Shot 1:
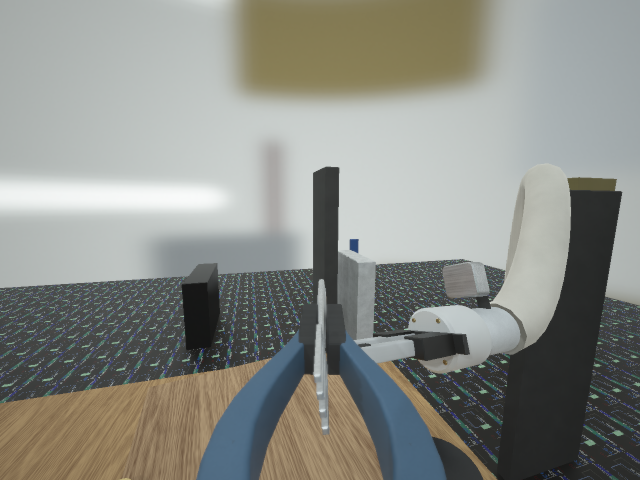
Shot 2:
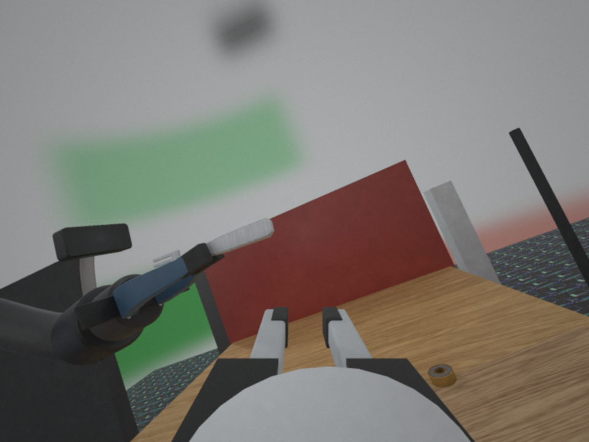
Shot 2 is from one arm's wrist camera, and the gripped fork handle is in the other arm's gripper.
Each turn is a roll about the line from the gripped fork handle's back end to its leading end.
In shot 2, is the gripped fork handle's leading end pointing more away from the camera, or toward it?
toward
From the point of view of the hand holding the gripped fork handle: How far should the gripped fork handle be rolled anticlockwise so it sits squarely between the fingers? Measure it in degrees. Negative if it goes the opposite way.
-9
